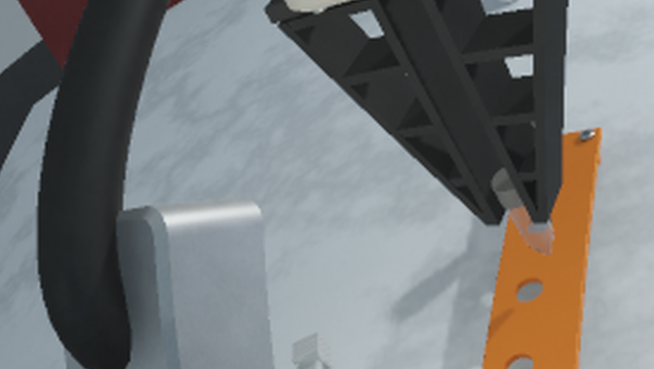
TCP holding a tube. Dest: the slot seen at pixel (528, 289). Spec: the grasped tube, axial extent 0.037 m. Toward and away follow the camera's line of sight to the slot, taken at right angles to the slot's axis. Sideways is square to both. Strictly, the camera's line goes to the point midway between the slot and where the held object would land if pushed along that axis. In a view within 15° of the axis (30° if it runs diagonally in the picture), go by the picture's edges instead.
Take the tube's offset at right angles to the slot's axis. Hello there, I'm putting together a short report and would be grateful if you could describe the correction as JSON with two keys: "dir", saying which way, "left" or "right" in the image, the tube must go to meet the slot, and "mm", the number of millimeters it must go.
{"dir": "left", "mm": 11.6}

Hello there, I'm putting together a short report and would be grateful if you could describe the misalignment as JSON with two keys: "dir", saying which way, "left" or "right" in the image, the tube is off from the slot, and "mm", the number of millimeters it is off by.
{"dir": "right", "mm": 11.6}

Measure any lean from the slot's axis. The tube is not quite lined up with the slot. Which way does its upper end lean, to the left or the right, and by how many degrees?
To the left, 2°

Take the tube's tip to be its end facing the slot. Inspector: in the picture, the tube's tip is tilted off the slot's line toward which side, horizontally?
Right
